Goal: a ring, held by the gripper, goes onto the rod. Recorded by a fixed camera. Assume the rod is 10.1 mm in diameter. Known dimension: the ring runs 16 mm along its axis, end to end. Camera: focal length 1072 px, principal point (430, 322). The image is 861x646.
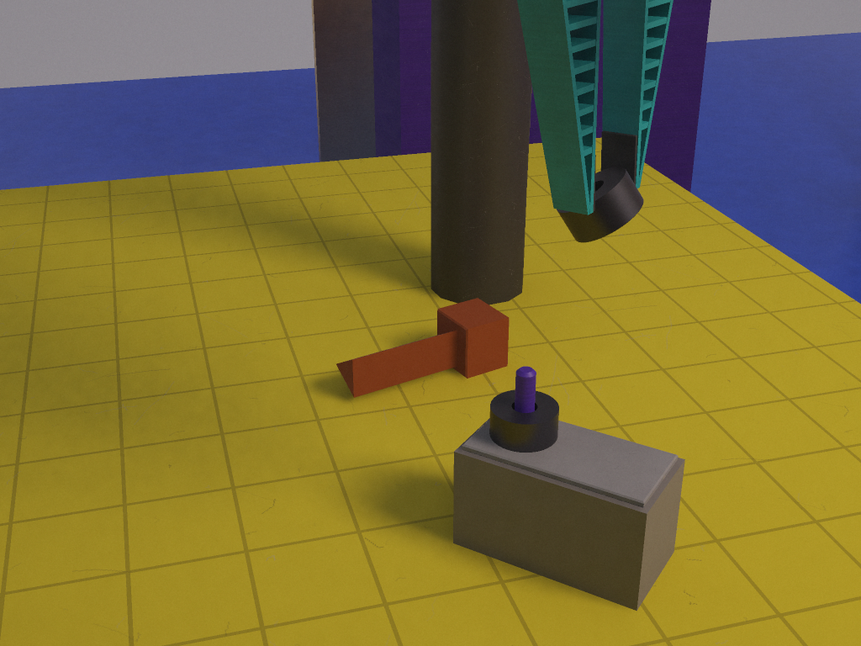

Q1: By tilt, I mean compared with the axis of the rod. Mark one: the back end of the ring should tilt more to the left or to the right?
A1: right
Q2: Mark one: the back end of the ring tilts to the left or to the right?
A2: left
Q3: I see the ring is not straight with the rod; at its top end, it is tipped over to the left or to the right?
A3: It is tipped to the left.
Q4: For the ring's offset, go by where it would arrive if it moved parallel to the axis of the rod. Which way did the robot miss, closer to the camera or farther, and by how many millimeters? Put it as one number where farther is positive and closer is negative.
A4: -12 mm
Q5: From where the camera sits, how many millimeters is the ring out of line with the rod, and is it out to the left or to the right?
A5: 34 mm, to the right
